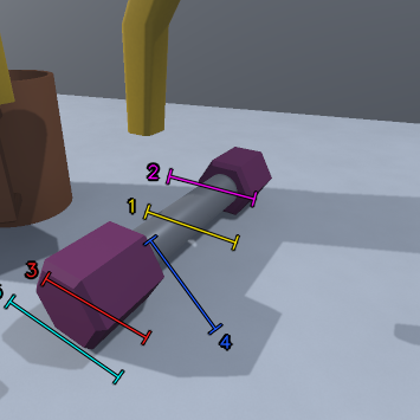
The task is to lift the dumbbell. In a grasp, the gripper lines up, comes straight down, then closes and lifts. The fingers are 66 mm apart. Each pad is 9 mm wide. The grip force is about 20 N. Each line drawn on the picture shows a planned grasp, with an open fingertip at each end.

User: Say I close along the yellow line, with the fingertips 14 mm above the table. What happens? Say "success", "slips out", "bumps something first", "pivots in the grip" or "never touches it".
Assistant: success
